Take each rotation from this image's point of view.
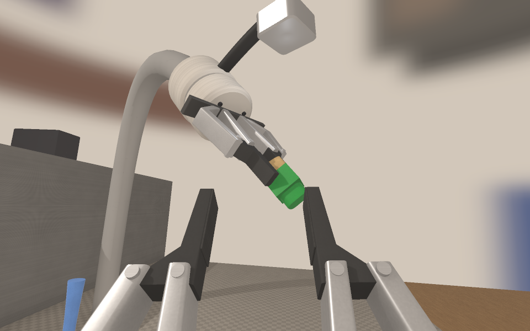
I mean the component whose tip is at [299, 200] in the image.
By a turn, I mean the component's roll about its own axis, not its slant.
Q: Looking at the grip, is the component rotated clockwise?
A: Yes

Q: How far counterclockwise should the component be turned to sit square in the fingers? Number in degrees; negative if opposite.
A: +25
